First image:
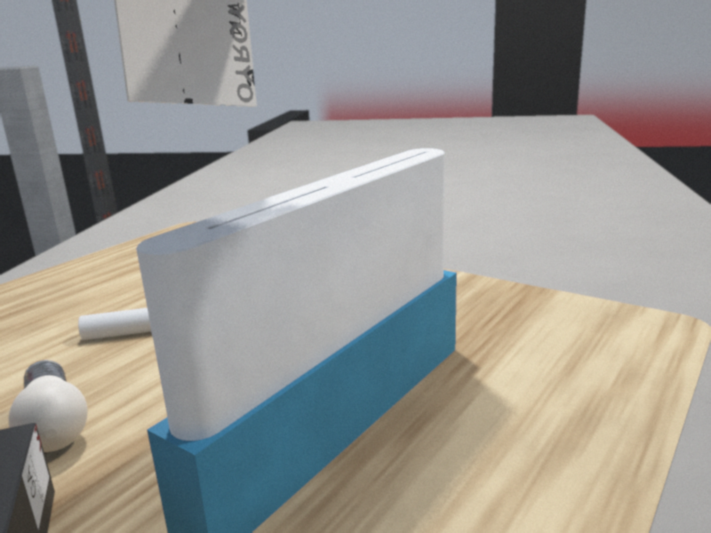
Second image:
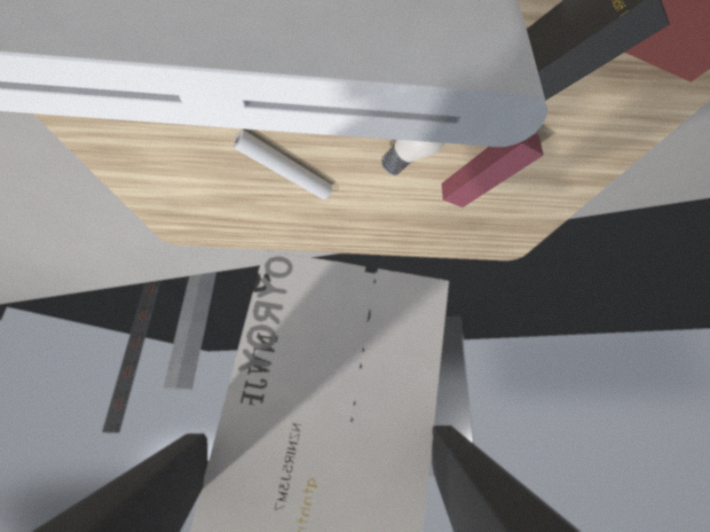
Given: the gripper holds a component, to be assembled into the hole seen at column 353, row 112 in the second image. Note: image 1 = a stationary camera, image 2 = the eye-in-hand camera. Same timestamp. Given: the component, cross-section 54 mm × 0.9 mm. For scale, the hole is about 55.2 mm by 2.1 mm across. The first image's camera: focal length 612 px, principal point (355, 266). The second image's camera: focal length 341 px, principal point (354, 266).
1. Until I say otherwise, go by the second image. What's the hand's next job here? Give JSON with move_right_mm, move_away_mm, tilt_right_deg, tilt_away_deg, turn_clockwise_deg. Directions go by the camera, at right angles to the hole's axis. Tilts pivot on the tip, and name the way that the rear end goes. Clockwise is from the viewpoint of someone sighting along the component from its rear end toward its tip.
{"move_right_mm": -1.9, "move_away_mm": -25.9, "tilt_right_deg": 8, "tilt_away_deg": -7, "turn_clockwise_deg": 3}
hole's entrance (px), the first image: (273, 205)
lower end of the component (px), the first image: (199, 104)
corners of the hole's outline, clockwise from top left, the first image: (206, 227), (323, 186), (328, 187), (211, 228)
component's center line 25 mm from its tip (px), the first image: (190, 23)
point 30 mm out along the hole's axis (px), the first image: (264, 110)
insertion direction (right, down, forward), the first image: [0.05, 0.93, 0.36]
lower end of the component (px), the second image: (355, 265)
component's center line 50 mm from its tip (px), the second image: (320, 454)
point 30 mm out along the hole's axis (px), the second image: (349, 212)
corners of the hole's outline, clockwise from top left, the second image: (244, 100), (459, 117), (456, 123), (246, 107)
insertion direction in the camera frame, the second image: [0.03, -0.92, 0.40]
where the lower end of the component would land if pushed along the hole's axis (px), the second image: (357, 177)
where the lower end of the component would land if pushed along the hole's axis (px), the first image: (211, 198)
